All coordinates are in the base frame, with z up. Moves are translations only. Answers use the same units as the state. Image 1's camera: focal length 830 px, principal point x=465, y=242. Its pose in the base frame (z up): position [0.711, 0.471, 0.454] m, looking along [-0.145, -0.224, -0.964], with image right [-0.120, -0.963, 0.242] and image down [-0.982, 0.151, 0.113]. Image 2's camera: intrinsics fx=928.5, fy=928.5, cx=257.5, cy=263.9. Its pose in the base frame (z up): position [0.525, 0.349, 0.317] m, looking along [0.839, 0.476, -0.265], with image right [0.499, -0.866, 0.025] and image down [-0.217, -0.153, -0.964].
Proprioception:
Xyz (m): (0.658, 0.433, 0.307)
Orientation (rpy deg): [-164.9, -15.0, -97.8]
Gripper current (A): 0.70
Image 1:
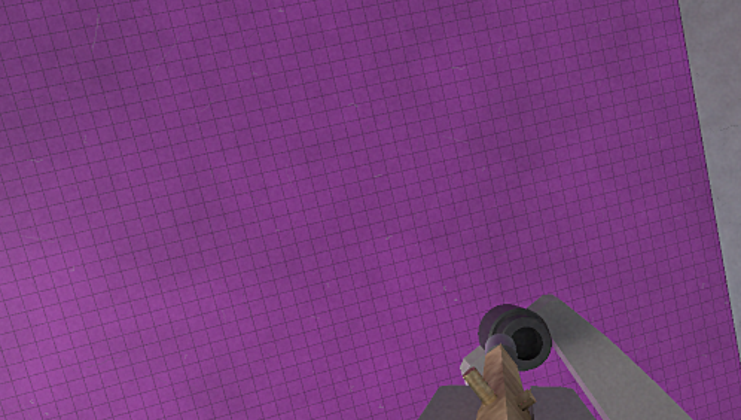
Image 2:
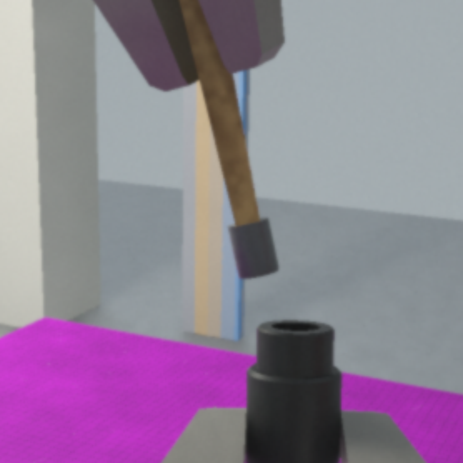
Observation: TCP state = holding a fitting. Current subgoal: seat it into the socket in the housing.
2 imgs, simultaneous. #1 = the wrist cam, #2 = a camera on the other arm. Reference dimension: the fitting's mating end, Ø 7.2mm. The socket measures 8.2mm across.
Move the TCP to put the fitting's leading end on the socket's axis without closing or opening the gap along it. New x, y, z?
(0.657, 0.425, 0.308)
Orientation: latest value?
[-164.9, -15.0, -97.8]
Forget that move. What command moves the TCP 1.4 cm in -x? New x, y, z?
(0.644, 0.433, 0.307)
